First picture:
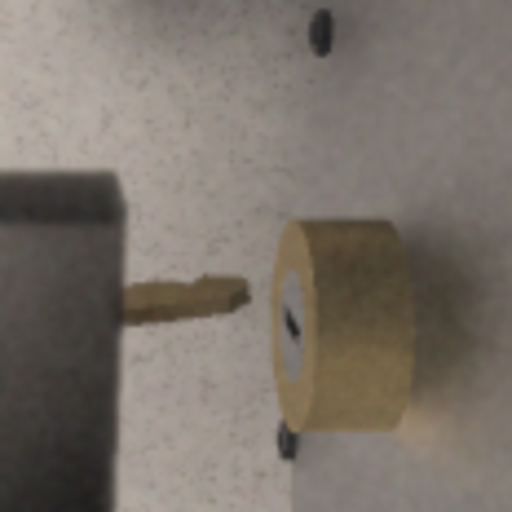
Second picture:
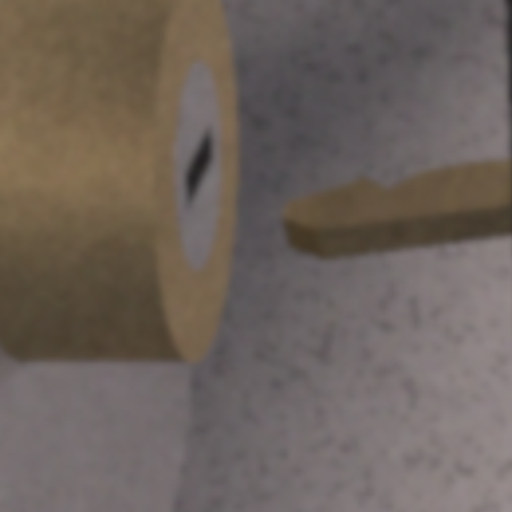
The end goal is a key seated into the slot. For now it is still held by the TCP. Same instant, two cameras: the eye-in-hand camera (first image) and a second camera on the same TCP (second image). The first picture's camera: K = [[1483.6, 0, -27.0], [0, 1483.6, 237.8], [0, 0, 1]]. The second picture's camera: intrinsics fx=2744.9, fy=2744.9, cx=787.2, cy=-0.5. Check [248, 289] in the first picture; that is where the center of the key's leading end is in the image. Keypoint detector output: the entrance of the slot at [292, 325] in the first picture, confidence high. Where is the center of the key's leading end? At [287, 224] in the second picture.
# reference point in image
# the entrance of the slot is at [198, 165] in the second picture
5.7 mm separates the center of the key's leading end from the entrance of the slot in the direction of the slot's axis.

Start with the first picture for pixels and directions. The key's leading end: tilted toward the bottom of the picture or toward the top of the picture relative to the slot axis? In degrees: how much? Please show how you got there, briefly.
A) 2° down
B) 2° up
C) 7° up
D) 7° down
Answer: Leading end at [248, 289]
10 mm back along its center line: [168, 299]
If it were straight, that would be at [168, 289]
The difference has a component of 10.2 px toward the bottom of the picture
At about 8.0 px/mm, that's 10.2 / 8.0 = 1.3 mm
Its back end leans asin(1.3 / 10) = 7° that way, so its leading end points toward the top of the picture
Final answer: C
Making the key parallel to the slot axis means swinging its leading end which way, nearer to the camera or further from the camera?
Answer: Further
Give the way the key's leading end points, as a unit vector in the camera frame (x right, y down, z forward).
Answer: [0.99, -0.13, -0.05]
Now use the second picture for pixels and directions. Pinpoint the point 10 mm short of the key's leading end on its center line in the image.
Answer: [431, 205]
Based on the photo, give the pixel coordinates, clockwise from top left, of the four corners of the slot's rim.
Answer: [209, 122], [212, 157], [187, 210], [184, 173]
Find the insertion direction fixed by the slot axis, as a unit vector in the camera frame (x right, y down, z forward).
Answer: [-1.00, 0.00, 0.00]
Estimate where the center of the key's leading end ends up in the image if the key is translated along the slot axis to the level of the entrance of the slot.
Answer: [205, 224]
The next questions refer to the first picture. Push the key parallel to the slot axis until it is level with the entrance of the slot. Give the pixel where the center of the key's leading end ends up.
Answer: [294, 289]
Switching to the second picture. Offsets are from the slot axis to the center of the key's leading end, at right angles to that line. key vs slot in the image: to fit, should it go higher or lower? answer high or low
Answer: high
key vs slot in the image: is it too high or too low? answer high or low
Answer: low
